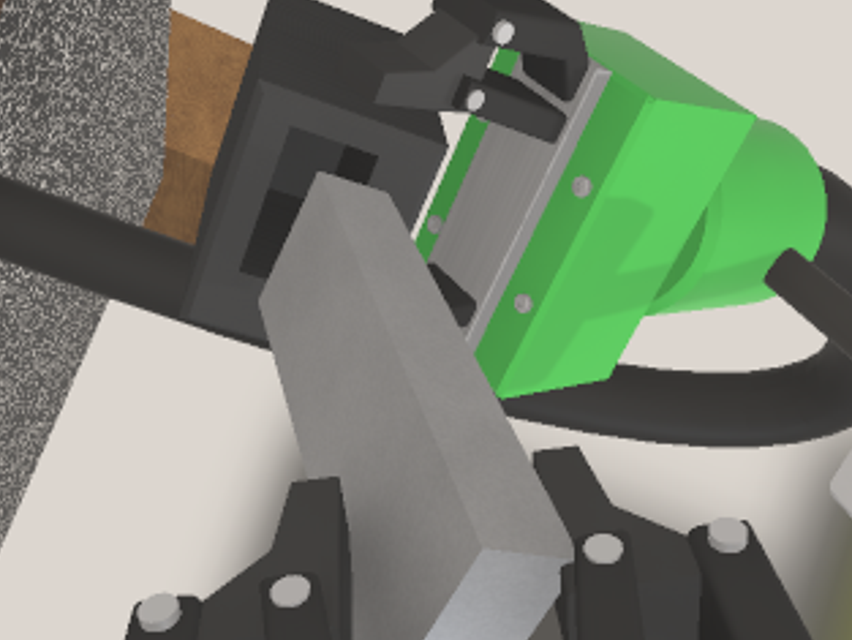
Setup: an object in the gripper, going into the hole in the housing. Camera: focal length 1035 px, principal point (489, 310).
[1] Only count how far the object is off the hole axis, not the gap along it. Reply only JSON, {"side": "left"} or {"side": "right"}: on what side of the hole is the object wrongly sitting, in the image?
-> {"side": "right"}
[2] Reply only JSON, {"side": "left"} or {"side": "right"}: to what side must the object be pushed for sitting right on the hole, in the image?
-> {"side": "left"}
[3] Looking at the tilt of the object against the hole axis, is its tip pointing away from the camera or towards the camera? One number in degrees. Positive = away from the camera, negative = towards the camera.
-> -4
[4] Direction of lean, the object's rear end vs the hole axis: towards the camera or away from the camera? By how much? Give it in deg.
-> 4 deg away
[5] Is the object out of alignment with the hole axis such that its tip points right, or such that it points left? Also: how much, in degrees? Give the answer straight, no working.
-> 12 deg left
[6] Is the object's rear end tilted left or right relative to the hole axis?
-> Right
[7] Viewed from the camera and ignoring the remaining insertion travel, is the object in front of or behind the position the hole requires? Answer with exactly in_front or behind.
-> behind
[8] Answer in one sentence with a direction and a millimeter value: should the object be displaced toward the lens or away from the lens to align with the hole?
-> It should be displaced 4 mm toward the lens.
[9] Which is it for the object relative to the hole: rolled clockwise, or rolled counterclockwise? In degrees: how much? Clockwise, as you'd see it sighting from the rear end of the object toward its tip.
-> 4 deg clockwise
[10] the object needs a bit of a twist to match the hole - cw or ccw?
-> ccw
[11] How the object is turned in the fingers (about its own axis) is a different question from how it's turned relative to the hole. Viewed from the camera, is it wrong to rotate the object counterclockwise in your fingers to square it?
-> No
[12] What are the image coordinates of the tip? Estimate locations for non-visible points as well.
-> (322, 247)
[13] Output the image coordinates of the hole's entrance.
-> (307, 215)
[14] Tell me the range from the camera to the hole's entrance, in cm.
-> 20.5 cm
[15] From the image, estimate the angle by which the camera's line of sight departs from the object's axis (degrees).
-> 33
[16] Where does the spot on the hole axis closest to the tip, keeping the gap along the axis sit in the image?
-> (307, 229)
